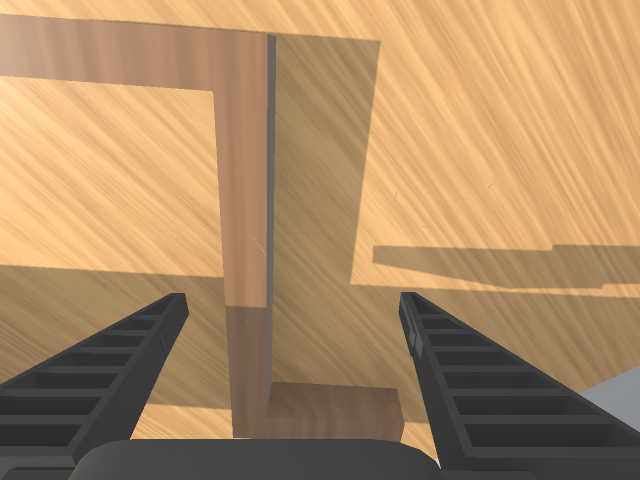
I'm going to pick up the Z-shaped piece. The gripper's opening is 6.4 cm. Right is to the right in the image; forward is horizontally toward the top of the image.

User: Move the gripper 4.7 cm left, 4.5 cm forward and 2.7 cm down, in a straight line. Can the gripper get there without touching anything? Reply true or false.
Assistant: false
